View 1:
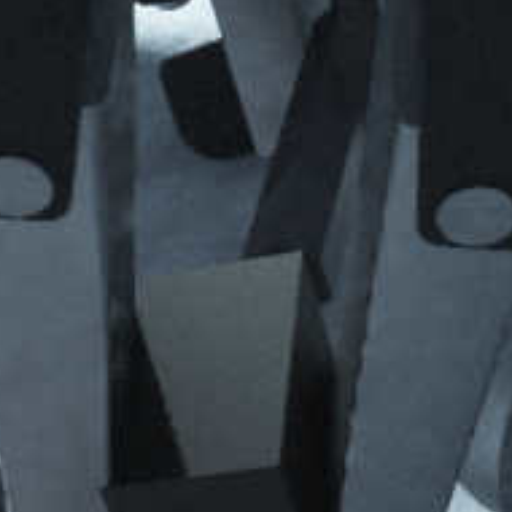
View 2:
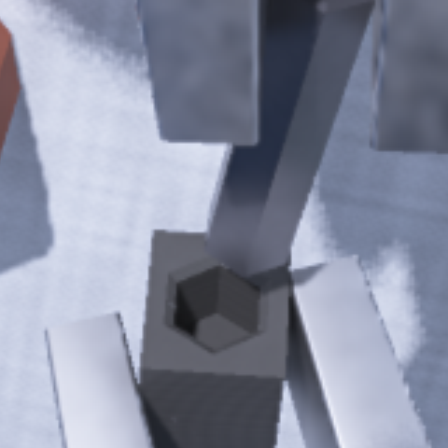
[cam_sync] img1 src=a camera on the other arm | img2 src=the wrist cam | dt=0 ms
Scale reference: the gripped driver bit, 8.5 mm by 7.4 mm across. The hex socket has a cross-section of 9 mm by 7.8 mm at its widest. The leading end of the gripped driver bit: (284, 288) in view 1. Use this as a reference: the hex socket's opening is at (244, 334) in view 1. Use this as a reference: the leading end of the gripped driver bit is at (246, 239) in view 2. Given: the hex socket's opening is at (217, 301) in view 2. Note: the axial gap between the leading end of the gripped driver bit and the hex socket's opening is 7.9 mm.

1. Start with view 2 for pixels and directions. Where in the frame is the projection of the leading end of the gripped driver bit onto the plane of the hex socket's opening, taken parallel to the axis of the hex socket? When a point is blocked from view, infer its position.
(242, 284)
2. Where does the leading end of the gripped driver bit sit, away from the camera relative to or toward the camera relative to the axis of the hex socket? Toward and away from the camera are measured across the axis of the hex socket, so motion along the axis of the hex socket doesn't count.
Away
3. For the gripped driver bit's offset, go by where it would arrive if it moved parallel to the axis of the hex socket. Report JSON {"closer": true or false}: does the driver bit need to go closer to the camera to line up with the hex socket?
{"closer": true}
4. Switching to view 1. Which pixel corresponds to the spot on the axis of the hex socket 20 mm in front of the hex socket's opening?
(264, 188)
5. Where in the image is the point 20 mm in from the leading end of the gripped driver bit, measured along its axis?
(323, 148)
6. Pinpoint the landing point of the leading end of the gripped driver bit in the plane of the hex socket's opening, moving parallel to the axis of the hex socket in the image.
(277, 349)
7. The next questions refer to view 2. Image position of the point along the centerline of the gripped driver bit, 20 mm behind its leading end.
(284, 114)
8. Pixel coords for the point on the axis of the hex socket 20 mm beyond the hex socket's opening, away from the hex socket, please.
(225, 183)
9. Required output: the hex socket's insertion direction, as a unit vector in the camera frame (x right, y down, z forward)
[-0.06, 0.59, 0.81]
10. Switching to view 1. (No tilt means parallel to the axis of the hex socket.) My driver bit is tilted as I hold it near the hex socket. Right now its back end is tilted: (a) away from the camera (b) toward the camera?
b
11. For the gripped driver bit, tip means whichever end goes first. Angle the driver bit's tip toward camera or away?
toward
